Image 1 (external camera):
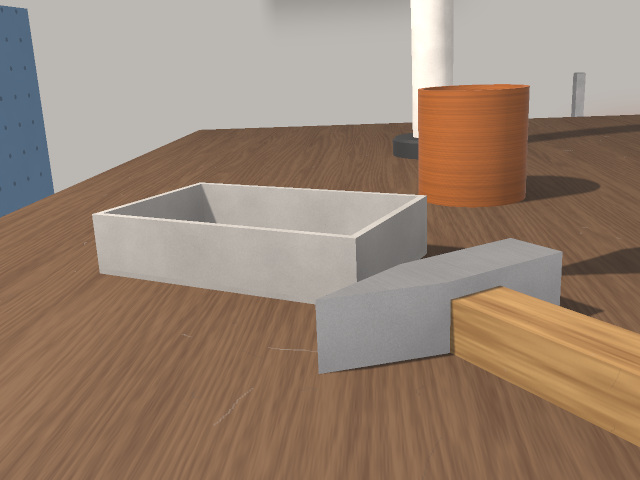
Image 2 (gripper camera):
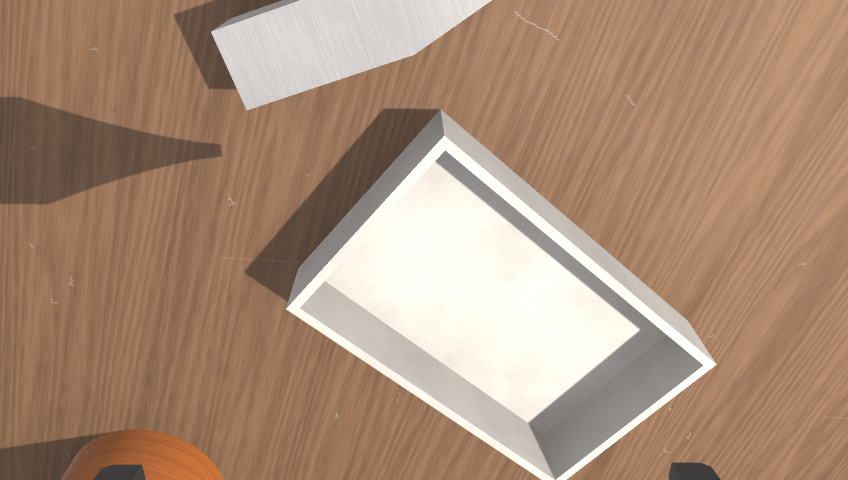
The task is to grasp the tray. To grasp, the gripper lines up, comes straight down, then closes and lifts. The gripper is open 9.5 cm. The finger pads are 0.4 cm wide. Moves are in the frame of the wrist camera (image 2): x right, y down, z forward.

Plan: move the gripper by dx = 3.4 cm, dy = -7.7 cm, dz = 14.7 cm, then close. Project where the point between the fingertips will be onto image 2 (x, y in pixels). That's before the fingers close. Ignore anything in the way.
[502, 151]

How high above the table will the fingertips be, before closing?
1.2 cm

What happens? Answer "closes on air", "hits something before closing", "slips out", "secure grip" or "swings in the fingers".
slips out

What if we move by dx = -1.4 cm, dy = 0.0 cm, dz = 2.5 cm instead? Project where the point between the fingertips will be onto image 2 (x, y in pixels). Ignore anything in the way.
[349, 430]

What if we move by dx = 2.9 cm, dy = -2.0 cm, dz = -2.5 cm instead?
[607, 392]

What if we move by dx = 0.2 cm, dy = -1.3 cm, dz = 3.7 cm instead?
[419, 362]

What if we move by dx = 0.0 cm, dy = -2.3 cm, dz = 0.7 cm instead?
[409, 337]

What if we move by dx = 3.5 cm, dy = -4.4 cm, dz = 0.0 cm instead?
[603, 227]

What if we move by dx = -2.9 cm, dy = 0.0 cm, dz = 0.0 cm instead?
[246, 470]

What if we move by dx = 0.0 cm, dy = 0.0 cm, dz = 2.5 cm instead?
[410, 430]

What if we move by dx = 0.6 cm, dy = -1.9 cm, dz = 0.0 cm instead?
[440, 363]
